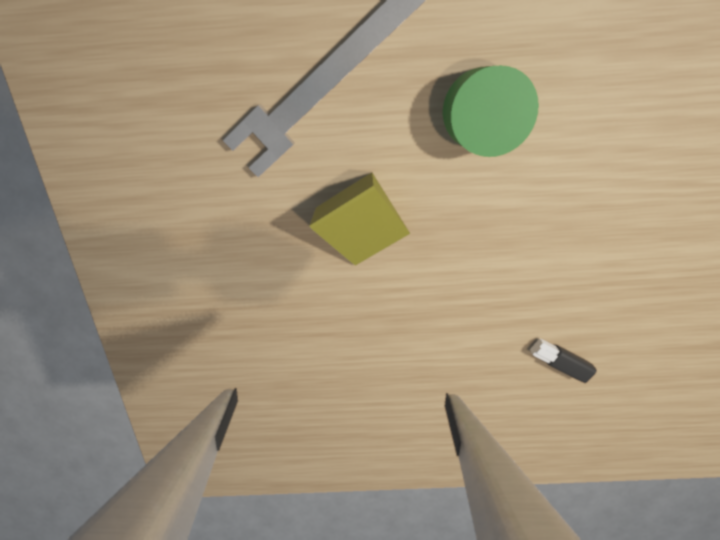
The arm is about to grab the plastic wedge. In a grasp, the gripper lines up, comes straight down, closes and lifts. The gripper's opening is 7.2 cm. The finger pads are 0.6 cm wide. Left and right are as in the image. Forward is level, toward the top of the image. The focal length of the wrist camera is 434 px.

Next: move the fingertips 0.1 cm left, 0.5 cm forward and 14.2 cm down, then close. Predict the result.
It slips out of the fingers as they lift.

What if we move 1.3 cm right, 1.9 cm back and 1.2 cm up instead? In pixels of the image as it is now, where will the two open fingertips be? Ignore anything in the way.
(271, 462) and (484, 467)

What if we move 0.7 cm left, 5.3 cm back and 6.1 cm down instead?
(266, 396) and (403, 400)

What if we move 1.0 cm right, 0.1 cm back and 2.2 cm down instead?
(278, 359) and (461, 363)

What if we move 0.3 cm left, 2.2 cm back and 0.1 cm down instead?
(236, 439) and (430, 443)

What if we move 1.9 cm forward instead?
(230, 347) and (449, 352)

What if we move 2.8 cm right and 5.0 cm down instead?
(329, 319) and (488, 323)

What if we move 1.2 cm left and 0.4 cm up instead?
(198, 401) and (410, 406)

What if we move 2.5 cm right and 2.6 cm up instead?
(299, 455) and (546, 460)
